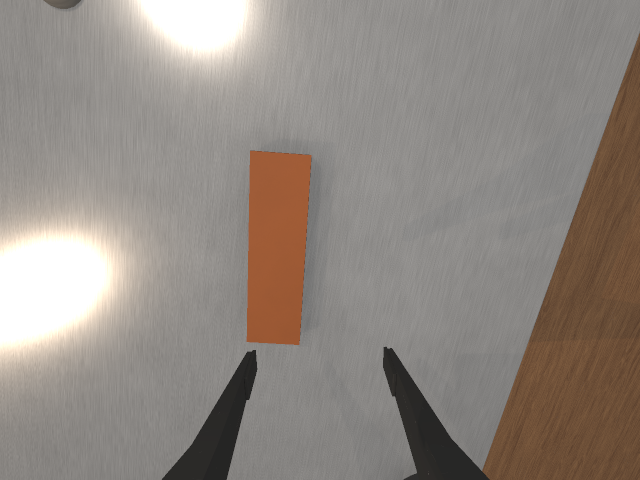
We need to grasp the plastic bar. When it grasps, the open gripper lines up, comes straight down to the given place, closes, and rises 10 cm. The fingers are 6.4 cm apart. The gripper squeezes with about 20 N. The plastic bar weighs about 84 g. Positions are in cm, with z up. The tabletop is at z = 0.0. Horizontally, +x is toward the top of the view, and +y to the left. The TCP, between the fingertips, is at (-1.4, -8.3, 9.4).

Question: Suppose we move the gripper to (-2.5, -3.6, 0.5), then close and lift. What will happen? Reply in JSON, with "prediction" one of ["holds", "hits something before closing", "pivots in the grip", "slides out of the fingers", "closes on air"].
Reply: {"prediction": "hits something before closing"}
